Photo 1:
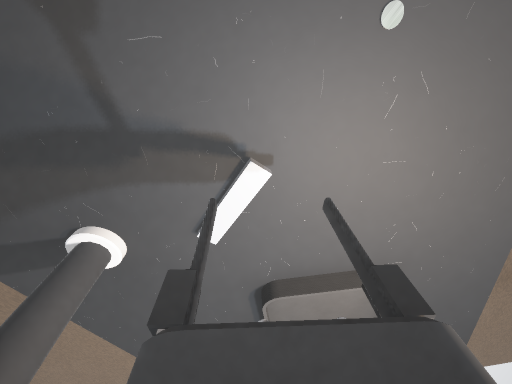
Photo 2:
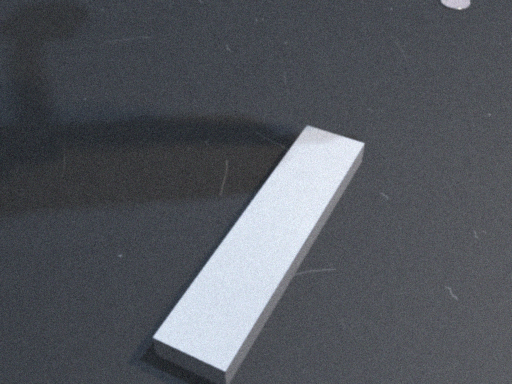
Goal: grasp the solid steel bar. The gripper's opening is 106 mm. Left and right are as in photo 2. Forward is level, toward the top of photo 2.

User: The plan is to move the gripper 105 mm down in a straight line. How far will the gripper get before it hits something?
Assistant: All the way
